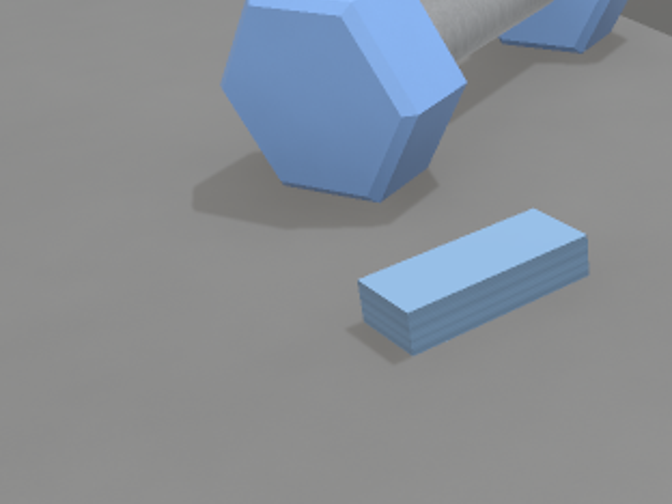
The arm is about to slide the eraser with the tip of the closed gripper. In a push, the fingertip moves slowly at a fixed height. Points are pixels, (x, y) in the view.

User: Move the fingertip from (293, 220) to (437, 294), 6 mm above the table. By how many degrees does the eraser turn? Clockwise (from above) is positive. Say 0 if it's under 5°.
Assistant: -32
